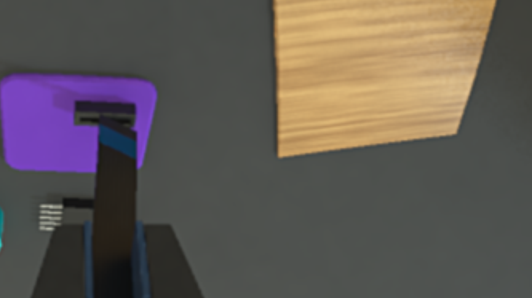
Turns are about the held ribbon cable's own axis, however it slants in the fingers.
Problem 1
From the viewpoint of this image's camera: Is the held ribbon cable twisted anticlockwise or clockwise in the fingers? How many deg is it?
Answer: clockwise, 30.3 deg
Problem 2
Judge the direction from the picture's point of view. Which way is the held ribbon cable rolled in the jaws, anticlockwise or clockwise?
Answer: clockwise
